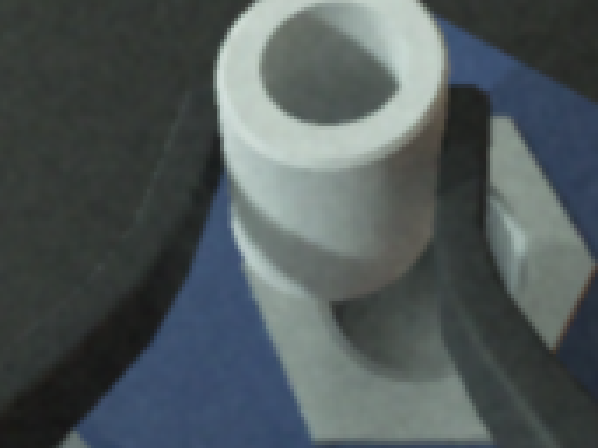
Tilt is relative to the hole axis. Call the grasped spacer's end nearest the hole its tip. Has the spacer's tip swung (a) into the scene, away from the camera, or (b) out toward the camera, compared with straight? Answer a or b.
b
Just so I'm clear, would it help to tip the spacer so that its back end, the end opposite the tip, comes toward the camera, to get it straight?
Yes
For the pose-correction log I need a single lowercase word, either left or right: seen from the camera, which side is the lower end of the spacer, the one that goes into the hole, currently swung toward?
left
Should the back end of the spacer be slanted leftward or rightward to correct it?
It should be slanted leftward.
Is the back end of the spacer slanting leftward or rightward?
It slants rightward.
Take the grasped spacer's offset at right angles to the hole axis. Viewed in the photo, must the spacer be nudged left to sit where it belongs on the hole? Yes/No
No
